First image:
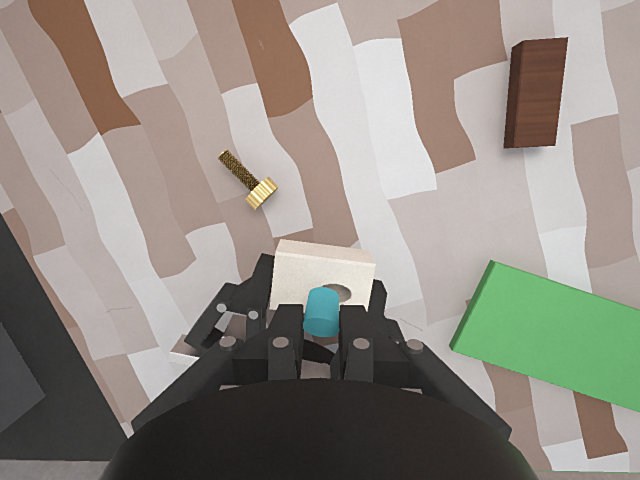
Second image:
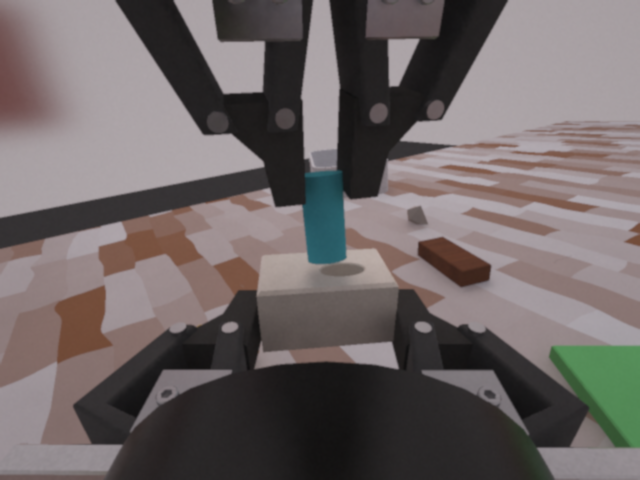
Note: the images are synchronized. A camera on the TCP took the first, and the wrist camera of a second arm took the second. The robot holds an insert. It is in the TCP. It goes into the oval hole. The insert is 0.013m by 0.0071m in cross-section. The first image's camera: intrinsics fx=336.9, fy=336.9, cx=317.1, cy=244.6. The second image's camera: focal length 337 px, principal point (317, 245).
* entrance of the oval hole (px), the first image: (334, 293)
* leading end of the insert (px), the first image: (324, 295)
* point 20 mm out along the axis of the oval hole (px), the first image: (337, 315)
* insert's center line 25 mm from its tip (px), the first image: (321, 322)
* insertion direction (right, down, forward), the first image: [0.00, -0.26, 0.96]
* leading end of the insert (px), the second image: (327, 259)
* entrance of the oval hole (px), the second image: (342, 269)
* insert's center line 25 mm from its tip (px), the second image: (321, 185)
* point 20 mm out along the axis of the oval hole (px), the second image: (342, 212)
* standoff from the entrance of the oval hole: 3.8 mm
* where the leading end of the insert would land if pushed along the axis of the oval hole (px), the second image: (327, 269)
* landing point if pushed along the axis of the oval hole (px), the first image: (323, 291)

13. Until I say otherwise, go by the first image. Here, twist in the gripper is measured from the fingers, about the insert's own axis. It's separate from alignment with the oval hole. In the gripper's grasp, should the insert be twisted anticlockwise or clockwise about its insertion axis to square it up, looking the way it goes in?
Anticlockwise

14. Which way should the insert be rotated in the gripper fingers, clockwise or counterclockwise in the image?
Counterclockwise

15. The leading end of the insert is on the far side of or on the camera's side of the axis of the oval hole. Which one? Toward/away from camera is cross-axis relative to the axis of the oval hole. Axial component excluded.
camera's side

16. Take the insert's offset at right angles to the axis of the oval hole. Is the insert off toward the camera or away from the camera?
toward the camera

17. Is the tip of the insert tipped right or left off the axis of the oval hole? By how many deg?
right, 3°

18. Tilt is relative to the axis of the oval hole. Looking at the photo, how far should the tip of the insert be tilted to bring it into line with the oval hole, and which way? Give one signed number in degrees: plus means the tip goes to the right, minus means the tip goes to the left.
-3°

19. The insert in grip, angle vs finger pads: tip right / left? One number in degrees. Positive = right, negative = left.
+2

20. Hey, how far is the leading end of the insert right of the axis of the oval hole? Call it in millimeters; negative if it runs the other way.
-4.7

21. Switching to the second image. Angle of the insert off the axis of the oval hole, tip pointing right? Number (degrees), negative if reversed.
+4

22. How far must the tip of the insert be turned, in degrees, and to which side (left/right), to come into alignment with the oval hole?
4 degrees, left
